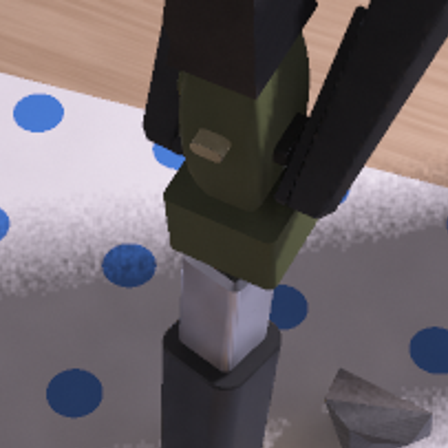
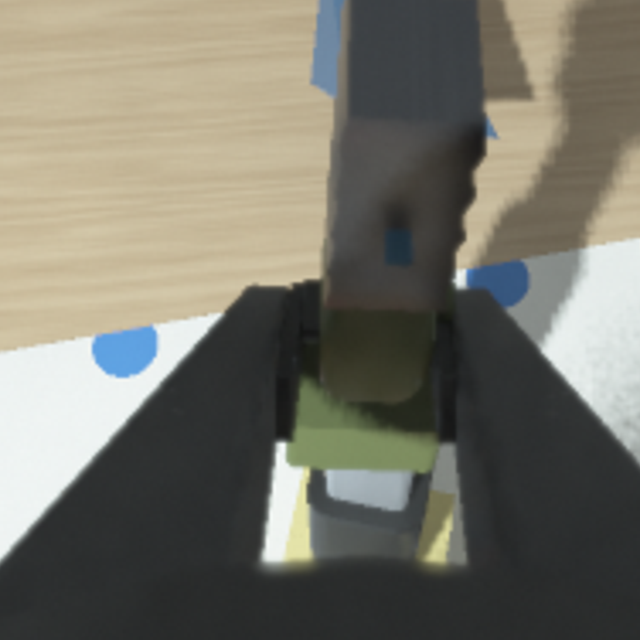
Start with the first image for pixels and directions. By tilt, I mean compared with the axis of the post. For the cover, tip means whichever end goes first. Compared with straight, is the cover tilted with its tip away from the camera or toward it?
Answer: It's tilted with its tip away from the camera.

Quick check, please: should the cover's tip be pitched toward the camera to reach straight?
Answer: Yes

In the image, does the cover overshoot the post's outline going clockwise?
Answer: No.

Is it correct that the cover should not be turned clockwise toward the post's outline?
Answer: No

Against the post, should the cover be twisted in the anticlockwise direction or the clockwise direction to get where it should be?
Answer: clockwise

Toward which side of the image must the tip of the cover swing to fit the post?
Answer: Left

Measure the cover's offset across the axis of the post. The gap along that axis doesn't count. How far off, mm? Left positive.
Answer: -2.9 mm

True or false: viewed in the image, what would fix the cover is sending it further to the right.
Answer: False
